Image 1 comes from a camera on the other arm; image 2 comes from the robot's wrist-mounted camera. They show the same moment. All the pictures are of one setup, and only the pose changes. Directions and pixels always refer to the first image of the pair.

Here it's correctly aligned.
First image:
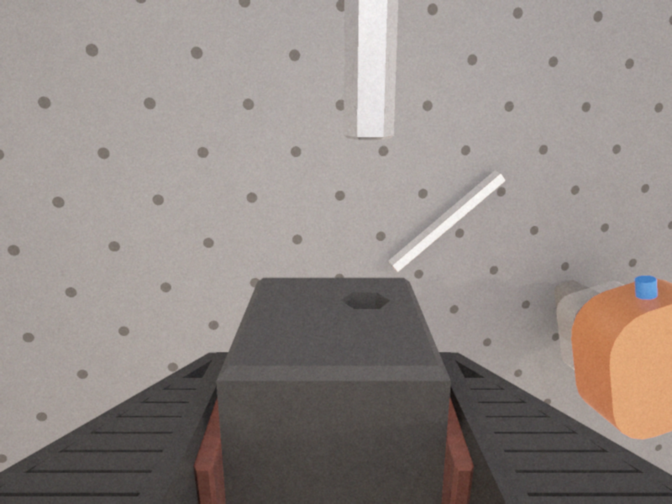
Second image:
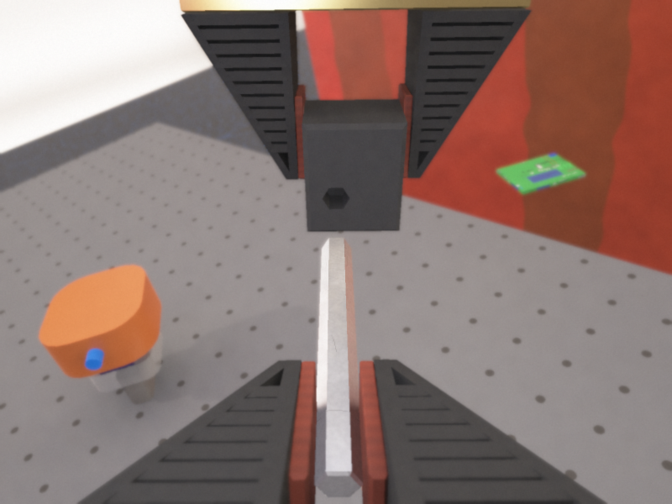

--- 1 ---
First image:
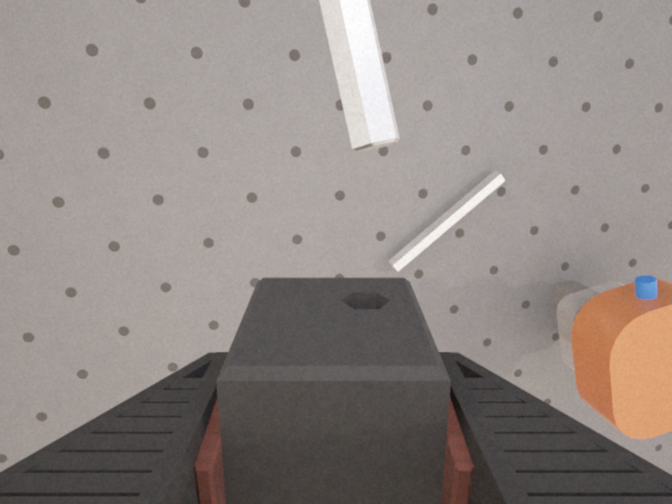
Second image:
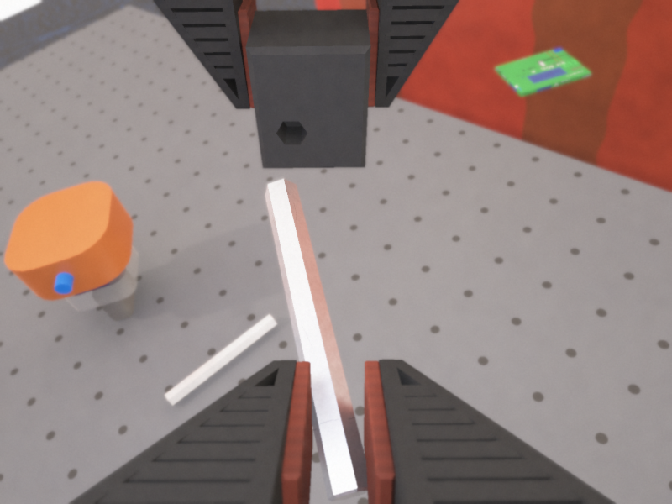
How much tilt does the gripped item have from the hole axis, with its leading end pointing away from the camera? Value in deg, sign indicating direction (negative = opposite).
-10

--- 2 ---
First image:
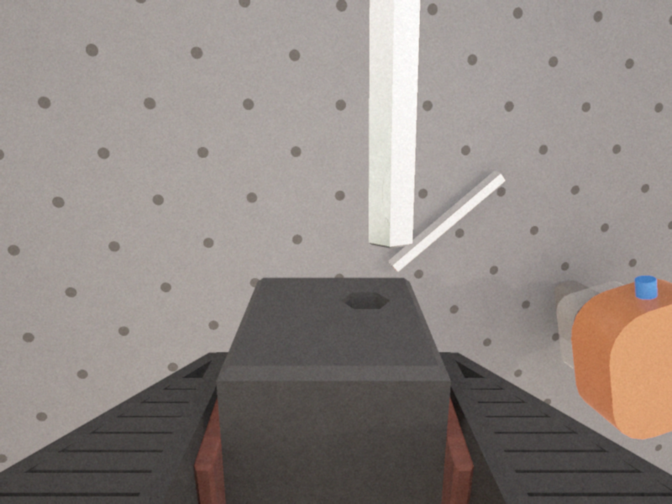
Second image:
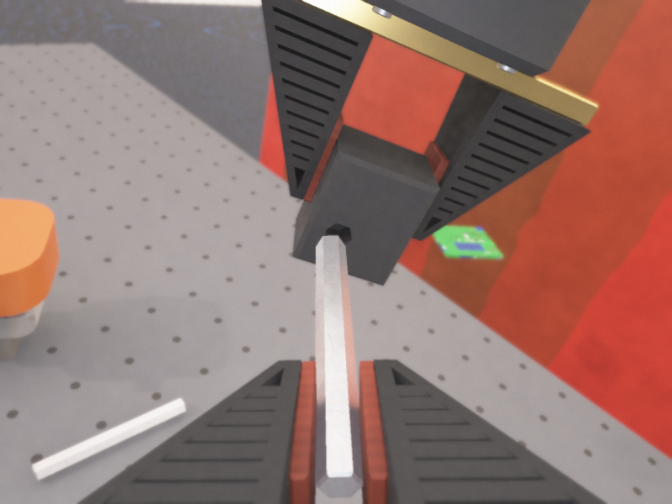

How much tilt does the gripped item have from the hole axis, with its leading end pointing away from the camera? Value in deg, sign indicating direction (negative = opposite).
0

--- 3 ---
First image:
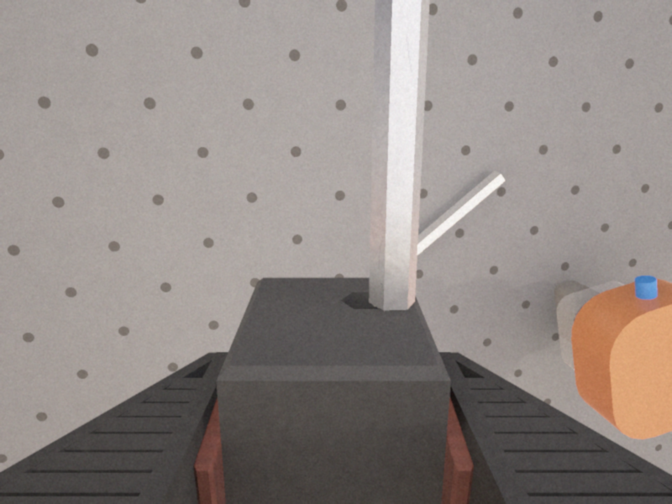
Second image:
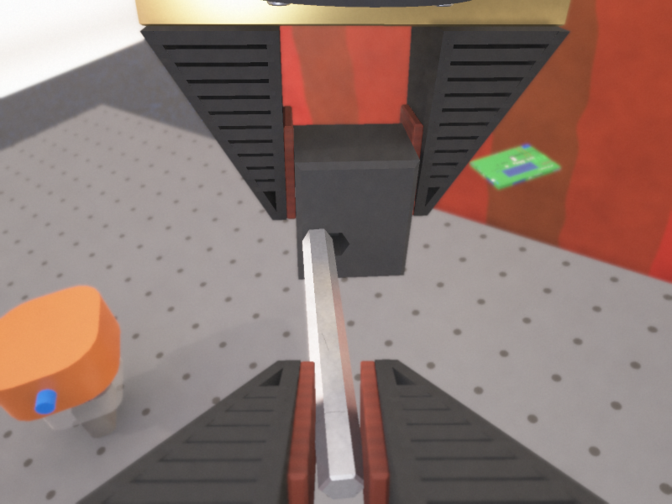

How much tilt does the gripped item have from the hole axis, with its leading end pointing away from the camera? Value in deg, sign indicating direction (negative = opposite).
0

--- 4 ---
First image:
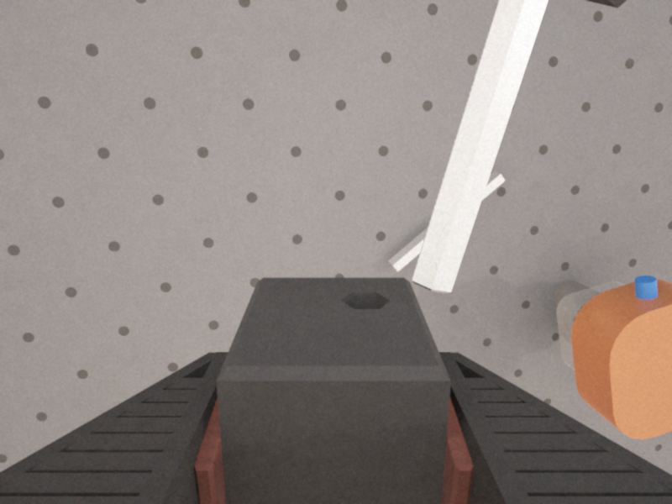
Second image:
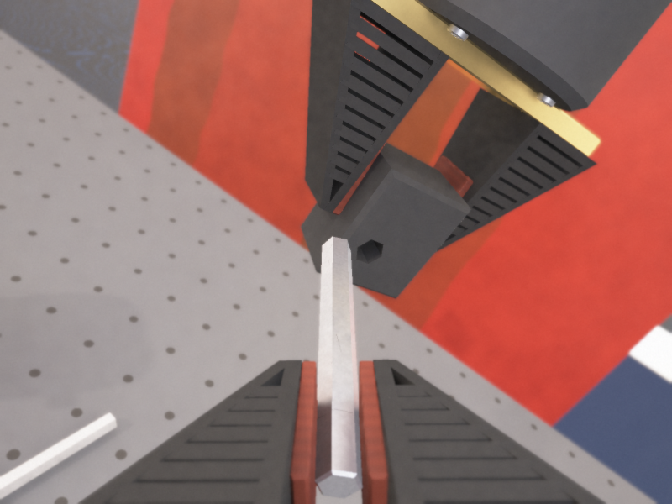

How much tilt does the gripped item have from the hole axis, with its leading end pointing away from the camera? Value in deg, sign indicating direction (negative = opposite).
-6

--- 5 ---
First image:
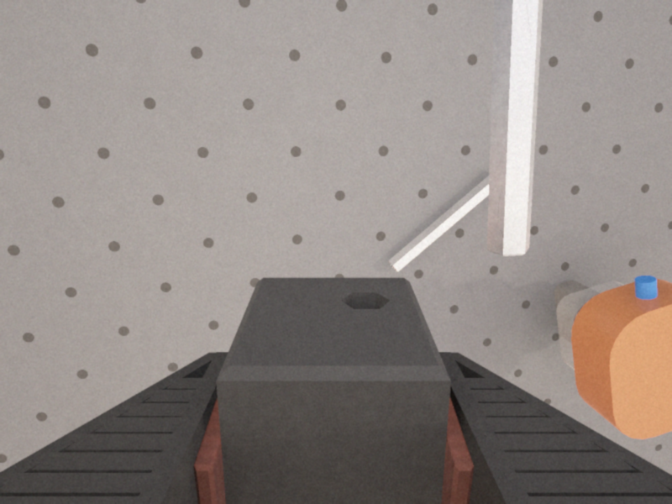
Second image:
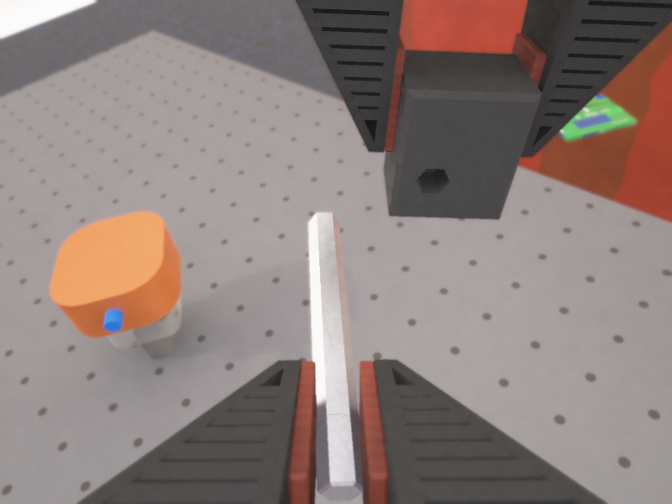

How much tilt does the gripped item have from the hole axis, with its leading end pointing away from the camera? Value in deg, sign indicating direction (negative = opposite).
1
